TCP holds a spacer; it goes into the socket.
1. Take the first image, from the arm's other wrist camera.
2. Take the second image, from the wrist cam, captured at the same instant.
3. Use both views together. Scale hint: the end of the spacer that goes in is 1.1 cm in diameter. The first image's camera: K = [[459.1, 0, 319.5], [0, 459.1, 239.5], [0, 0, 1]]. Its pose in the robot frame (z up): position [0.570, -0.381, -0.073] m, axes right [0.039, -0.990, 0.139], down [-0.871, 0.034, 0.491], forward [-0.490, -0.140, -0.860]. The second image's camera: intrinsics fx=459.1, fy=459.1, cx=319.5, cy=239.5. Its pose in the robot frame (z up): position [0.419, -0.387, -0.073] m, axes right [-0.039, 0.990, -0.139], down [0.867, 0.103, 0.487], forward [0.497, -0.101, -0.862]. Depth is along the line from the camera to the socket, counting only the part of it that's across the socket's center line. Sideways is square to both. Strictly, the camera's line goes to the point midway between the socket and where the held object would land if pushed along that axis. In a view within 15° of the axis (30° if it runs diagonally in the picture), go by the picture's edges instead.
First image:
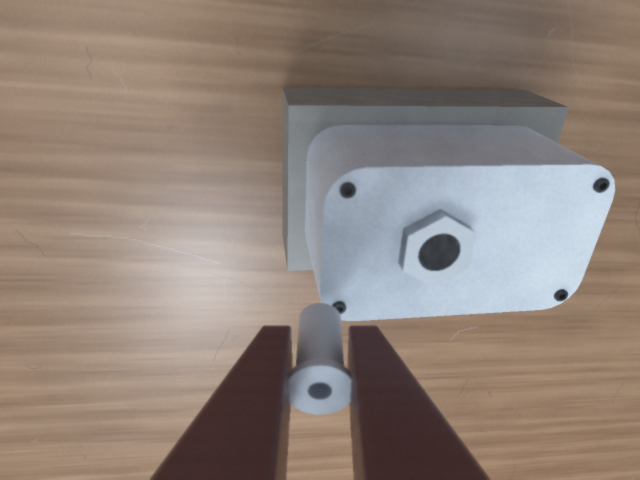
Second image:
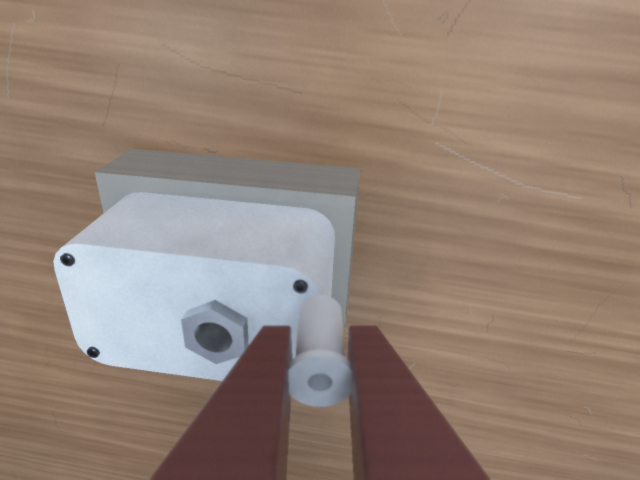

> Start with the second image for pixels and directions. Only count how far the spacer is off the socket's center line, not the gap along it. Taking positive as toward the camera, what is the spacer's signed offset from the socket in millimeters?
+25 mm
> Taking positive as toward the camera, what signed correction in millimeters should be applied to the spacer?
-25 mm
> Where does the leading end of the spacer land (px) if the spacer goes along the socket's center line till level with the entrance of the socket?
(321, 303)
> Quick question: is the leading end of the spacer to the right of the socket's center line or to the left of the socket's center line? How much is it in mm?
25 mm right
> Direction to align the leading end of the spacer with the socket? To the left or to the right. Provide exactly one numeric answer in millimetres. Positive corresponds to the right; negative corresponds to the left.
-25
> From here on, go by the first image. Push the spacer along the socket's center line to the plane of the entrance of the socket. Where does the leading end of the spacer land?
(318, 311)
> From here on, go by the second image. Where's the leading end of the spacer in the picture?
(320, 312)
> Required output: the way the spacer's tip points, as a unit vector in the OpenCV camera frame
[0.00, -0.49, 0.87]
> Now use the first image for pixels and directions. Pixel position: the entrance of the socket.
(439, 252)
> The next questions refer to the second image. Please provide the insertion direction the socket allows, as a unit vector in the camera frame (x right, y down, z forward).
[0.14, -0.49, 0.86]
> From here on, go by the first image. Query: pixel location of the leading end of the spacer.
(319, 319)
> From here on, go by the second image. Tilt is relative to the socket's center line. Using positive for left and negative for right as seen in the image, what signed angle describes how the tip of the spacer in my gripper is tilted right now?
8°
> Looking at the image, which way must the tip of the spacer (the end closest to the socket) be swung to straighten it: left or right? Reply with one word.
right
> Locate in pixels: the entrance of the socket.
(213, 337)
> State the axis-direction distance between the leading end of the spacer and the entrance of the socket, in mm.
4
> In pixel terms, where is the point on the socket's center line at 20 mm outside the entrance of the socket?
(186, 391)
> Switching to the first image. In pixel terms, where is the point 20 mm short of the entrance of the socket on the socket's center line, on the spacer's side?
(472, 299)
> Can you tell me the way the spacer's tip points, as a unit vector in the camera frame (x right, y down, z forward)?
[0.00, -0.49, 0.87]
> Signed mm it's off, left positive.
35 mm
